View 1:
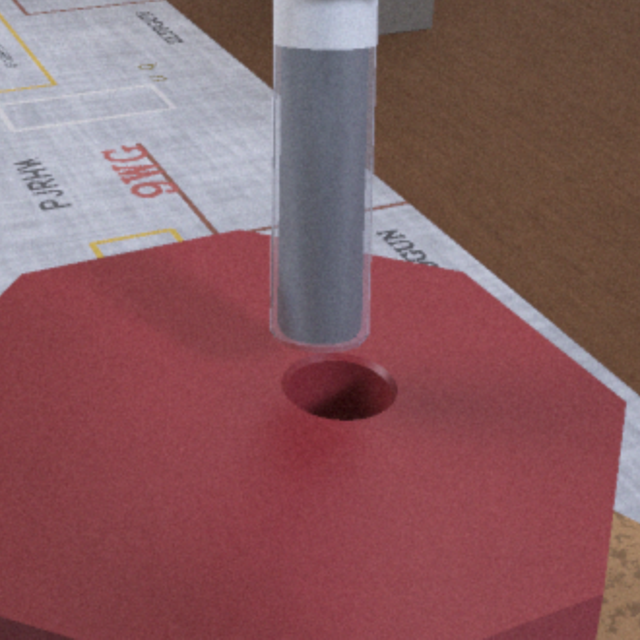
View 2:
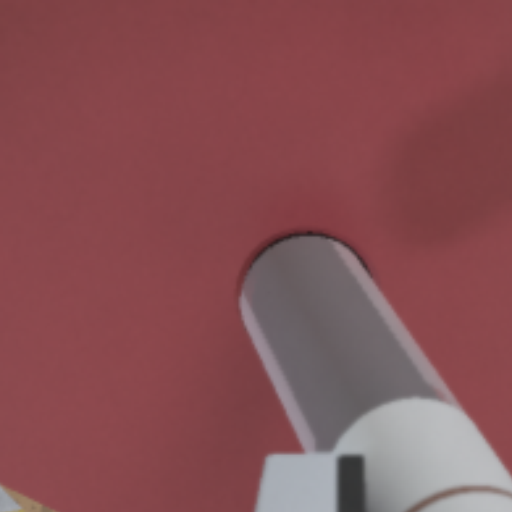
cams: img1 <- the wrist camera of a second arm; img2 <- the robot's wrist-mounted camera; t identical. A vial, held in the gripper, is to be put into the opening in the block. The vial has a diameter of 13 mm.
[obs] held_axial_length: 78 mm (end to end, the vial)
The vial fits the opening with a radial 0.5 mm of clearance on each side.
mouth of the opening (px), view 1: (339, 385)
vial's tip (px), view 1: (319, 337)
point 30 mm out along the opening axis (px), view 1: (352, 184)
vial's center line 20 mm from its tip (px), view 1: (322, 188)
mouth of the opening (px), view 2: (308, 297)
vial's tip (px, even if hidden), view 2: (302, 294)
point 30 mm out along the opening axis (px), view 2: (302, 415)
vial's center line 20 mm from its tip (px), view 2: (350, 376)
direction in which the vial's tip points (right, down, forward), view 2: [-0.24, -0.47, 0.85]
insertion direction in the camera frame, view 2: [-0.01, -0.46, 0.89]
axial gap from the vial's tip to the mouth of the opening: 0.008 m
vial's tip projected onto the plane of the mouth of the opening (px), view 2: (304, 268)
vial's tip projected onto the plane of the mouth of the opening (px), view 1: (316, 389)
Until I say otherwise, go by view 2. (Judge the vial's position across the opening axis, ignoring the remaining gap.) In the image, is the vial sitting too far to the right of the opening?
No
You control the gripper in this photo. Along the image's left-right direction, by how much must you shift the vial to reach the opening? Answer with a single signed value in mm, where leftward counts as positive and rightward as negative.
-1 mm
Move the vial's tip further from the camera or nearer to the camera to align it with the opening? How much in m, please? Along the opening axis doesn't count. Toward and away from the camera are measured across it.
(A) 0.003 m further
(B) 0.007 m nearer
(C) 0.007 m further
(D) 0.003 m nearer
A
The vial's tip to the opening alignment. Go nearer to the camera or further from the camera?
further
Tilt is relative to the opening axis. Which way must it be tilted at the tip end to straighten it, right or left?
right
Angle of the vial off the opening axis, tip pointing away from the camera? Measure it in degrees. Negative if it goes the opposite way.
-0.8
